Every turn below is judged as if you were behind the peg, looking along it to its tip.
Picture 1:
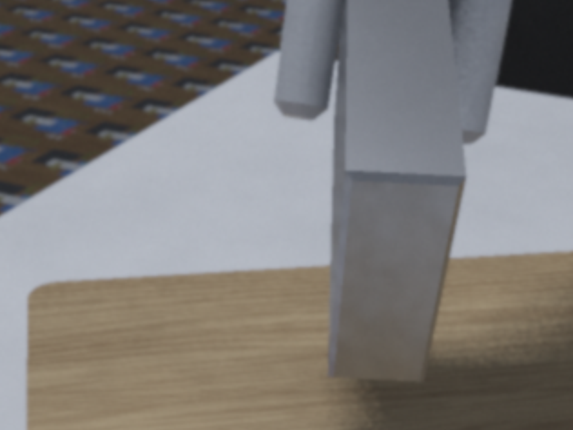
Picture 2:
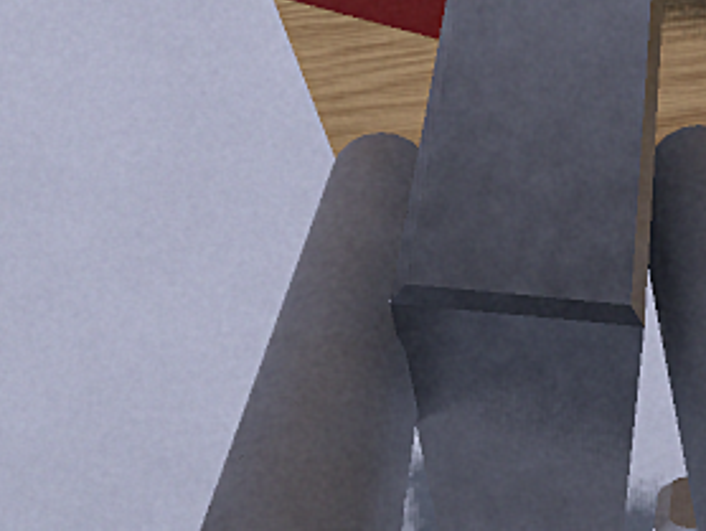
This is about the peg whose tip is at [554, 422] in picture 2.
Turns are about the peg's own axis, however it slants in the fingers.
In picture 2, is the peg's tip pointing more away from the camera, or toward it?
Away
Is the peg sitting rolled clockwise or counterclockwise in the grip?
Clockwise
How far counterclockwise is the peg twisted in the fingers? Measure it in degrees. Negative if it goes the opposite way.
-7
